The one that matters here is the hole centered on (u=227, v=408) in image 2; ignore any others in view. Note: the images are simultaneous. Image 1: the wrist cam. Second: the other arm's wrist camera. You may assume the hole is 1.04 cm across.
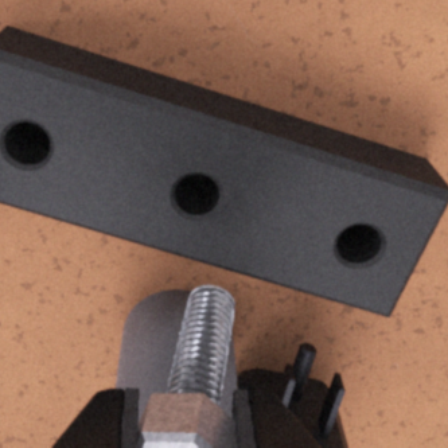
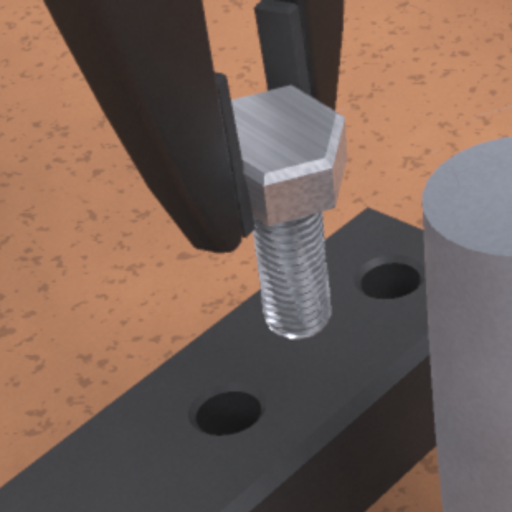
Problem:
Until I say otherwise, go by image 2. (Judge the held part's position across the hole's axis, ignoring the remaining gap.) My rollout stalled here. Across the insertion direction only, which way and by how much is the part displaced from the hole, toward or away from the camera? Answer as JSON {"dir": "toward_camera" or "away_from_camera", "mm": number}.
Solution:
{"dir": "toward_camera", "mm": 5}

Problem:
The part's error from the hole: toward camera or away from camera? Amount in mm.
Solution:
Toward camera, 5 mm.

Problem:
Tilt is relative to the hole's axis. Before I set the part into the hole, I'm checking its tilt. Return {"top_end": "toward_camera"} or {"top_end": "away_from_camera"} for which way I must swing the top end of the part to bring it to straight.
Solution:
{"top_end": "away_from_camera"}

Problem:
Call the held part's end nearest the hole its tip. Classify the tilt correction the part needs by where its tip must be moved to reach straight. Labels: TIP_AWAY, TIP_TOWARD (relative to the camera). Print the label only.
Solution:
TIP_TOWARD

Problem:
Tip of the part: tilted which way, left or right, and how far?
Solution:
3° to the left

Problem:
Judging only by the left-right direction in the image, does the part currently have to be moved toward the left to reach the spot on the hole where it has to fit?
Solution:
Yes

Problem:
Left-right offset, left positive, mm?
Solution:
-14 mm

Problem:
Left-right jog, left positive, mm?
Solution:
14 mm
